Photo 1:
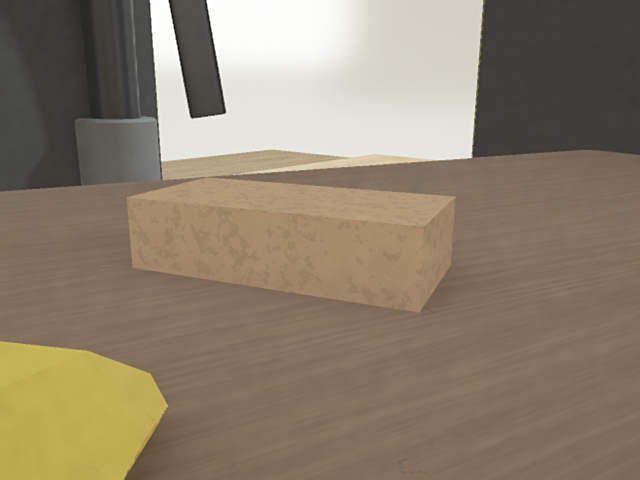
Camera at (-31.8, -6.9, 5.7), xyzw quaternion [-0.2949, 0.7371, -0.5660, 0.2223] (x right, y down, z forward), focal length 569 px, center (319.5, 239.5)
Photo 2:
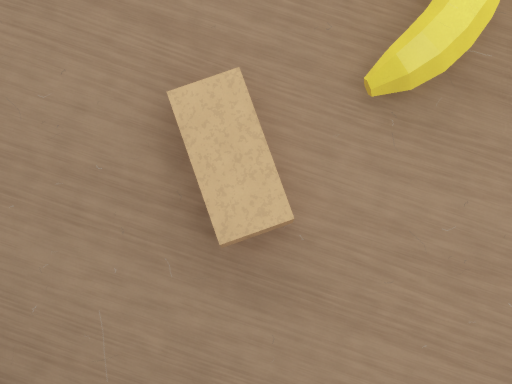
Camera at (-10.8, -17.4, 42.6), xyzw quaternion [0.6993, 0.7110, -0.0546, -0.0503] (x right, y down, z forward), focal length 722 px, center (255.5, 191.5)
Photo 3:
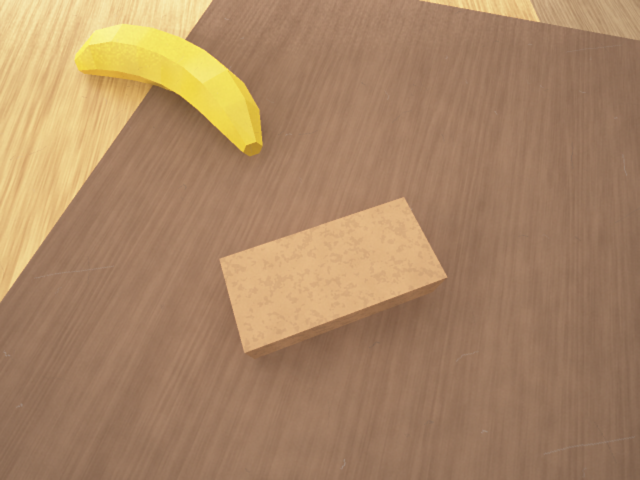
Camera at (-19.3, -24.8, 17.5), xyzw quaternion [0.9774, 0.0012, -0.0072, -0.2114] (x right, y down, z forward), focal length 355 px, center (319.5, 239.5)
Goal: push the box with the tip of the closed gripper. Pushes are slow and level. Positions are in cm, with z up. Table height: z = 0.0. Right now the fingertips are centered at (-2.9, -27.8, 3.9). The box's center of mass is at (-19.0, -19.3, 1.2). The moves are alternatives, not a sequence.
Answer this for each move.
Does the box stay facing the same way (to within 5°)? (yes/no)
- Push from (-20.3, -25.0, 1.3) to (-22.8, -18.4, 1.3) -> no
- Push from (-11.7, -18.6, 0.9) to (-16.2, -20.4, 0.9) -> no
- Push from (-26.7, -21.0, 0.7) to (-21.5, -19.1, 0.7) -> no
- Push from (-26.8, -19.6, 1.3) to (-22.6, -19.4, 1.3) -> yes
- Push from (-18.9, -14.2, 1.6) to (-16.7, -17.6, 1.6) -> no
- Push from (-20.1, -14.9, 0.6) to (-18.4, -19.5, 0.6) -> no
